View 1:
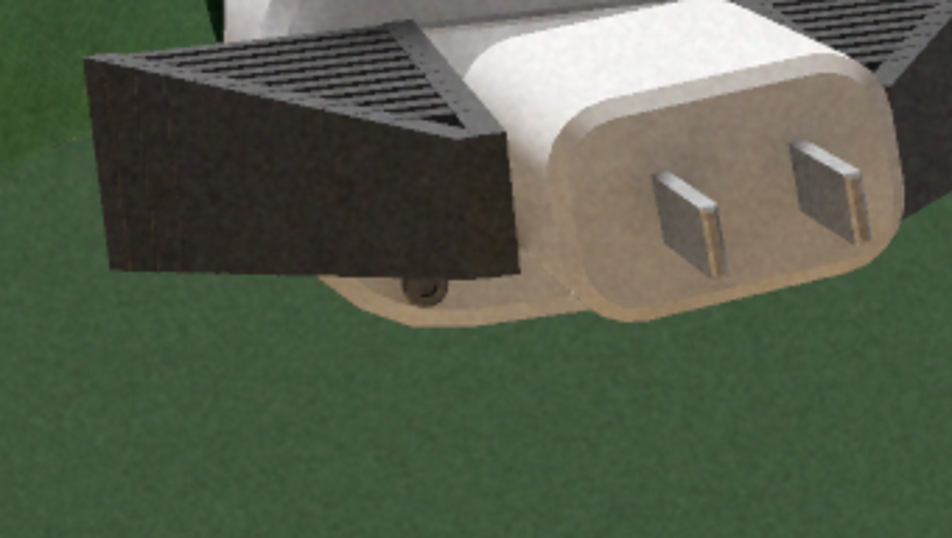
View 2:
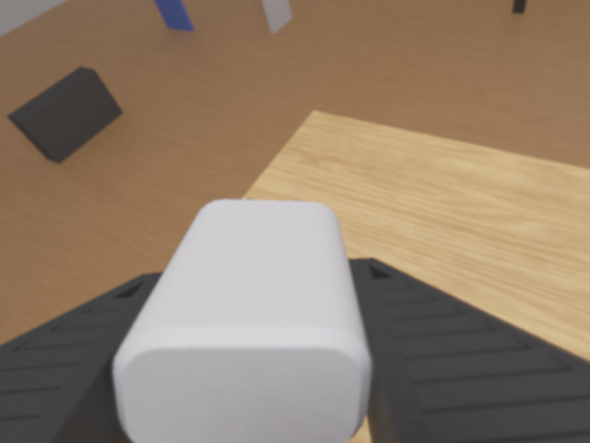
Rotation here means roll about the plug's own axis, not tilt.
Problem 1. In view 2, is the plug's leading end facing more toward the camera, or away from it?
Away
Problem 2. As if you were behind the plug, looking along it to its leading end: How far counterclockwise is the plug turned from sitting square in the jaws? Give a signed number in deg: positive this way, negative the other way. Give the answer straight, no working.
-5
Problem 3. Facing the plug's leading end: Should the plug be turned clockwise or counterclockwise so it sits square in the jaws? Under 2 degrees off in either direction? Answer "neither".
Clockwise
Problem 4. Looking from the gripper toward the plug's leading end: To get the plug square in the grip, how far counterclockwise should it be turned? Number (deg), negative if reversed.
5
